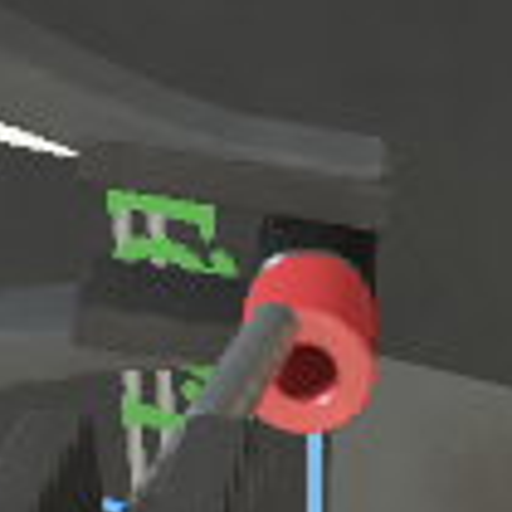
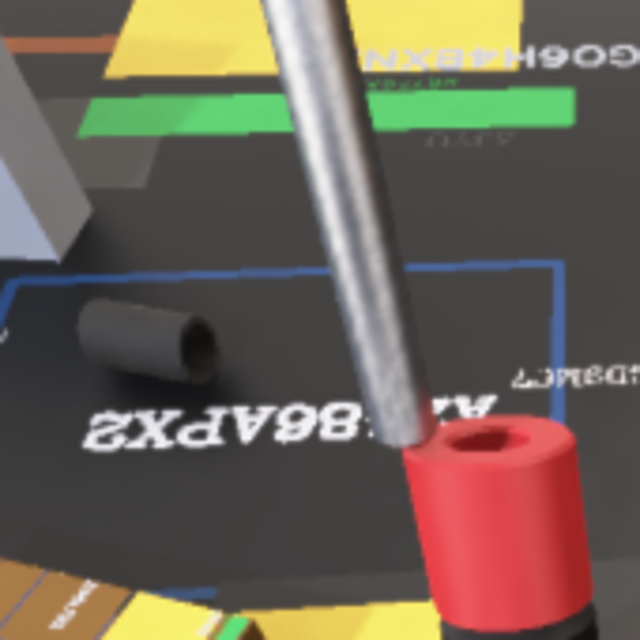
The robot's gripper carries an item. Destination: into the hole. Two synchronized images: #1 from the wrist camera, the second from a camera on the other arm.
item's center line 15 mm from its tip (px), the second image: (361, 244)
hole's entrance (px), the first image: (303, 374)
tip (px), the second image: (408, 440)
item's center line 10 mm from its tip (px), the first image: (249, 366)
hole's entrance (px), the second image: (489, 438)
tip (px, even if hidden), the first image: (277, 321)
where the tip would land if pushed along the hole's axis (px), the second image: (410, 450)
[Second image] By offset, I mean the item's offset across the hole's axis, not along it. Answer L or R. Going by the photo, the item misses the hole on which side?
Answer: L
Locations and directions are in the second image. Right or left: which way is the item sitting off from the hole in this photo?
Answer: left
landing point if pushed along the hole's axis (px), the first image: (278, 318)
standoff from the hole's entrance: 0.8 mm
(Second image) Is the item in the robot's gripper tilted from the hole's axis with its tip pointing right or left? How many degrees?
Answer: 1° right
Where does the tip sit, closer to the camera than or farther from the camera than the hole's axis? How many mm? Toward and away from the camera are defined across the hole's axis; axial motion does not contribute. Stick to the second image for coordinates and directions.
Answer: 1.3 mm closer
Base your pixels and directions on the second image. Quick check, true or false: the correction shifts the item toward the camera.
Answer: False
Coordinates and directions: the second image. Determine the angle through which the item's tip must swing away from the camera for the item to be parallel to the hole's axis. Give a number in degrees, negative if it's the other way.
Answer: -11
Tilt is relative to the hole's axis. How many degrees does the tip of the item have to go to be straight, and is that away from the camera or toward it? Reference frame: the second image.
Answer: 11°, toward the camera
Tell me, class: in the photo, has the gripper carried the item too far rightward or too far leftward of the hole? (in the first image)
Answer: It has carried it too far leftward.
